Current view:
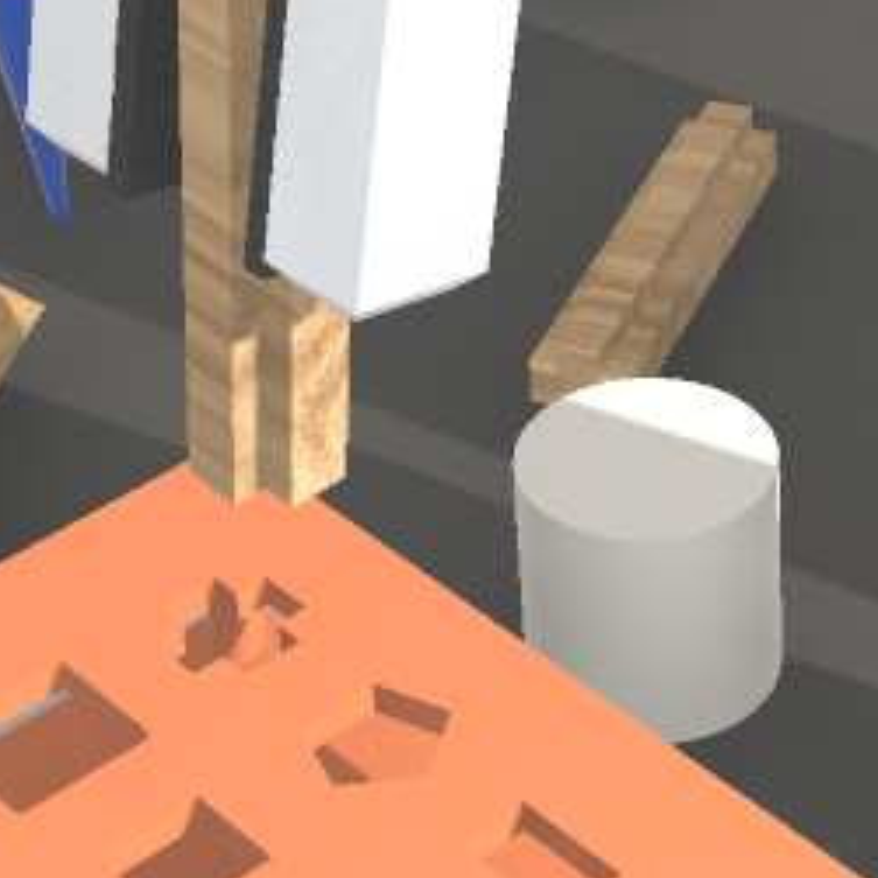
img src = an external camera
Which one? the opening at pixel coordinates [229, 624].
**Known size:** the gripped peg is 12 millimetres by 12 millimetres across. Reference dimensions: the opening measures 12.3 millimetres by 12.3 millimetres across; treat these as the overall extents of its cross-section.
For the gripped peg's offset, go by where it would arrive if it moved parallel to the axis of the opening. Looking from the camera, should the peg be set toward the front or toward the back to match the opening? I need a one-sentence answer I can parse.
It should be set toward the back.
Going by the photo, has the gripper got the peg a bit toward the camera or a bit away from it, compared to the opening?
A bit toward the camera, 8.9 mm.
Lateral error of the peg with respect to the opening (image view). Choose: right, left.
Right
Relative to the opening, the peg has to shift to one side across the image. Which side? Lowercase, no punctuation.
left
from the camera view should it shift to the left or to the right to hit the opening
to the left
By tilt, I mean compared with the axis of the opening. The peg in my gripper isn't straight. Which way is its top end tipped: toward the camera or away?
Toward the camera.
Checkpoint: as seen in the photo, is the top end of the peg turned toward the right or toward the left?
right
